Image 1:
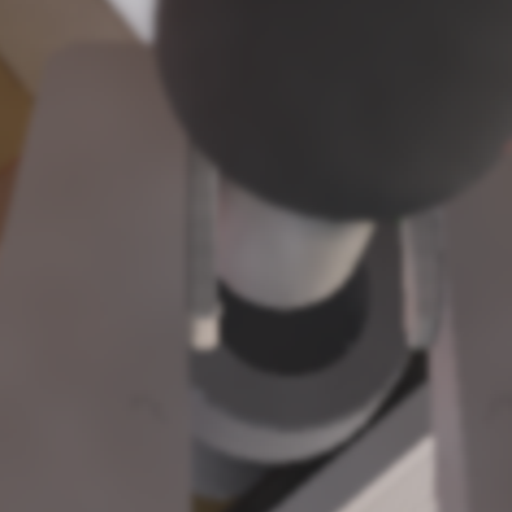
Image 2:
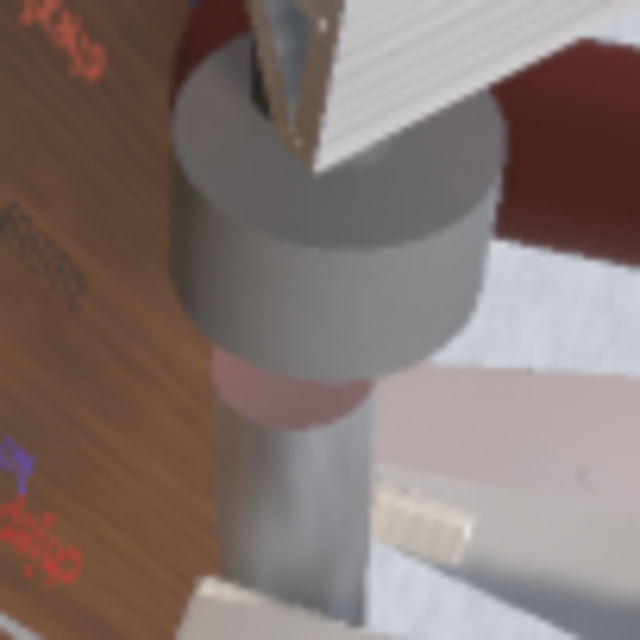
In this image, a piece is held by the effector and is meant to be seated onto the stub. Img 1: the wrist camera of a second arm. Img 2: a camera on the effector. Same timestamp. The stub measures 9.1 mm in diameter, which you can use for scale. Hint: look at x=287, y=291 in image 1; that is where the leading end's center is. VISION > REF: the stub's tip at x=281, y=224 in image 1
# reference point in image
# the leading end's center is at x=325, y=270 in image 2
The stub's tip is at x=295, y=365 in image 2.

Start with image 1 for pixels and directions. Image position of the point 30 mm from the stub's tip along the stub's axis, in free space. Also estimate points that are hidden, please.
x=244, y=333
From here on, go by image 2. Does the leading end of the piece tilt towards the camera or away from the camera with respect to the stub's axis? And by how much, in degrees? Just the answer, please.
2 degrees towards
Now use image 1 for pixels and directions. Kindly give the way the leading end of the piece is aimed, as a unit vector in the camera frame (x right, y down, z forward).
[0.09, -0.43, -0.90]
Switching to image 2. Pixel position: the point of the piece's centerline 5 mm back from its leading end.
x=333, y=190
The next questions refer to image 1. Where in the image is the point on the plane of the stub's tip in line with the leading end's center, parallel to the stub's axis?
x=299, y=259
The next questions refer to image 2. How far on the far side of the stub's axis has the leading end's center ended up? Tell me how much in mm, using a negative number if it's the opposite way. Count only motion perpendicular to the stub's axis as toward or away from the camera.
-1
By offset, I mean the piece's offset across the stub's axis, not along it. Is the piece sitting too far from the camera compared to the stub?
No
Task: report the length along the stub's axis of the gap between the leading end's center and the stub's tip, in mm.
8
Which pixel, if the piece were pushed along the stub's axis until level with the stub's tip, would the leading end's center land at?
x=323, y=385
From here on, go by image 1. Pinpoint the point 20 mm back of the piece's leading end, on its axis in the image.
x=247, y=371
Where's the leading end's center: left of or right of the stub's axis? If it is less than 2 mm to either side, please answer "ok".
ok
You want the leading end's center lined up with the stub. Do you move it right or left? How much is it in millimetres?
1 mm left
